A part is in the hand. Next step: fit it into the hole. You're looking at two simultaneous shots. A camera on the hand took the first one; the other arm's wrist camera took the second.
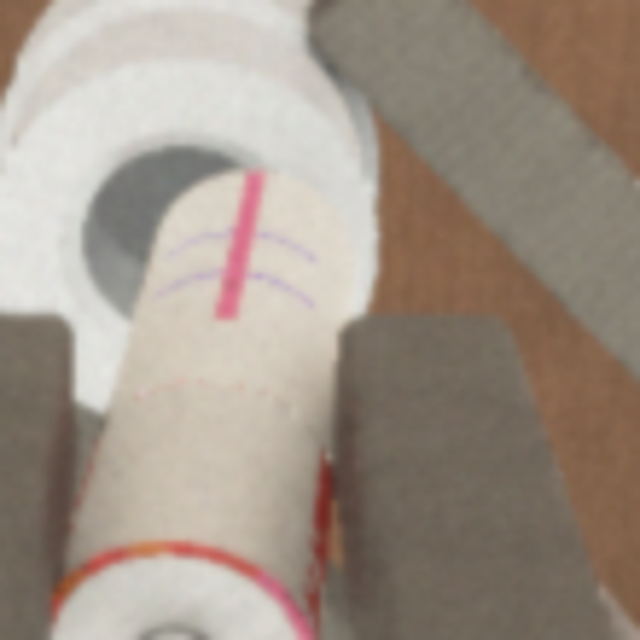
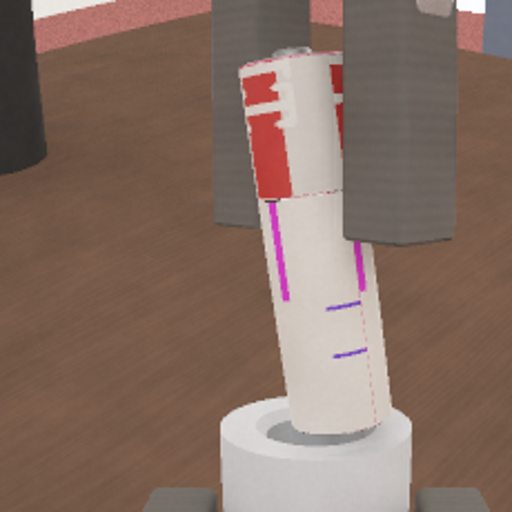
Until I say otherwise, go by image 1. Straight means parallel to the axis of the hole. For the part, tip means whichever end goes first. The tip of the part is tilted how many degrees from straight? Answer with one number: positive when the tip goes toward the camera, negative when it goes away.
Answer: +5°
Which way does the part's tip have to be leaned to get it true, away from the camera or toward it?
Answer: Away
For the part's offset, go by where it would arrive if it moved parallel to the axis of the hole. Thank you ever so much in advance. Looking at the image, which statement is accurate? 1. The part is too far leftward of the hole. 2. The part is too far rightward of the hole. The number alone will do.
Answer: 2
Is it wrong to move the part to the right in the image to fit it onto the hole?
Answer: Yes
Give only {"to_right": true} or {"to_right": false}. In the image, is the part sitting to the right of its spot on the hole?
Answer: {"to_right": true}
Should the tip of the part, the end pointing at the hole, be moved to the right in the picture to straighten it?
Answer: No
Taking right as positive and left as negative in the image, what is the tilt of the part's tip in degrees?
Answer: 6°
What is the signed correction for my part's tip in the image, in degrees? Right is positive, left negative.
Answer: -6°
